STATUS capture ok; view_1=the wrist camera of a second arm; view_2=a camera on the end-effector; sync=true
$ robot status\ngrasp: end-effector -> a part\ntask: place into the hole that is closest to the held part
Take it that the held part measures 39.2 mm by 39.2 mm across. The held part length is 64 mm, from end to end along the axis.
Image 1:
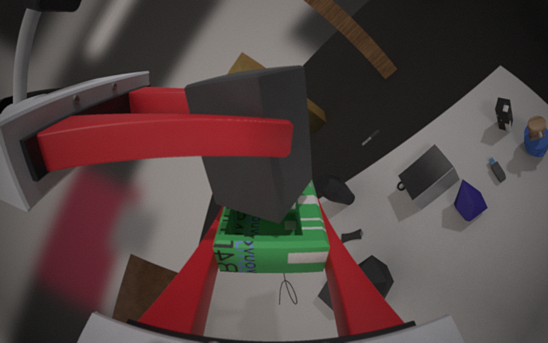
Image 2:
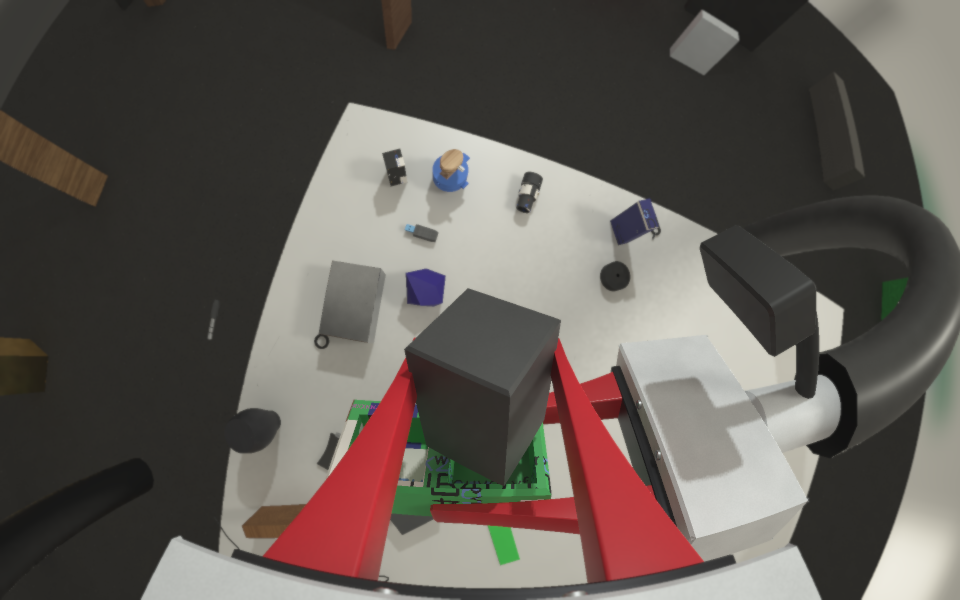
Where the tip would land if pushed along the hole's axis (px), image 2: [486, 448]
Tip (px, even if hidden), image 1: [265, 193]
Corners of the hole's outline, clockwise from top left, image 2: [453, 418], [530, 418], [537, 483], [447, 483]
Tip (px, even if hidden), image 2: [486, 434]
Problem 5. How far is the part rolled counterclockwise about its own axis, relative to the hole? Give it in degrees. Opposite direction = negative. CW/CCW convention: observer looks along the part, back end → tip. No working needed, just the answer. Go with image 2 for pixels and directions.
-29.7
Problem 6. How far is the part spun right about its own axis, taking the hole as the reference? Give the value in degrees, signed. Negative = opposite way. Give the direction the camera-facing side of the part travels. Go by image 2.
-29.7
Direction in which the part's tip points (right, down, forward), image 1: [0.12, 0.87, 0.48]
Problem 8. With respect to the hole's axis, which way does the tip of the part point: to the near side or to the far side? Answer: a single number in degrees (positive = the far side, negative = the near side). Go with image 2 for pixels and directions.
7.1
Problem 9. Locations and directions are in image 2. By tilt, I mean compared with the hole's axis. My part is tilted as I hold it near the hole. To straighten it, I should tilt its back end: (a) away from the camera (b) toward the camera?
a
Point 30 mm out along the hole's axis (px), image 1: [263, 163]
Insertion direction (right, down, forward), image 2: [0.01, 0.86, 0.51]
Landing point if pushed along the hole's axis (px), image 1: [265, 207]
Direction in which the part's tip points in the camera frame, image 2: [0.02, 0.79, 0.61]
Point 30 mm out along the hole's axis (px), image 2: [492, 406]
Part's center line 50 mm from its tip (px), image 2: [485, 360]
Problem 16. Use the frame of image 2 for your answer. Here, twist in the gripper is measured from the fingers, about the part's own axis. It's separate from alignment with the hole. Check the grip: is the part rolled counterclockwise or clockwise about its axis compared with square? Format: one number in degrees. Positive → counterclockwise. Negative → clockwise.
-29.7
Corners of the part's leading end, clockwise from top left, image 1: [219, 204], [256, 172], [309, 181], [278, 223]
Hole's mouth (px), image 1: [264, 210]
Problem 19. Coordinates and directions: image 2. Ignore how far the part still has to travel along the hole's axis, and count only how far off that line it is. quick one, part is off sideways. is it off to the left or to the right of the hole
to the left
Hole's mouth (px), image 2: [492, 449]
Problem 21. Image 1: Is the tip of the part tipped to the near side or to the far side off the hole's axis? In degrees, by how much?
Near side, 0.5°
